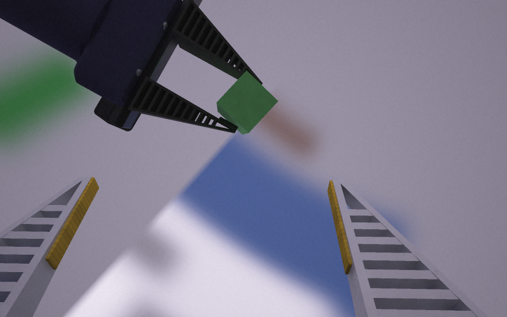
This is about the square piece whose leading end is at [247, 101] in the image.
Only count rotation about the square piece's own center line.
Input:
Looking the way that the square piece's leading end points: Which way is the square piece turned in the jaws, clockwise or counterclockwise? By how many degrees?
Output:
14° counterclockwise
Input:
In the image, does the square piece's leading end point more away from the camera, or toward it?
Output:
Toward
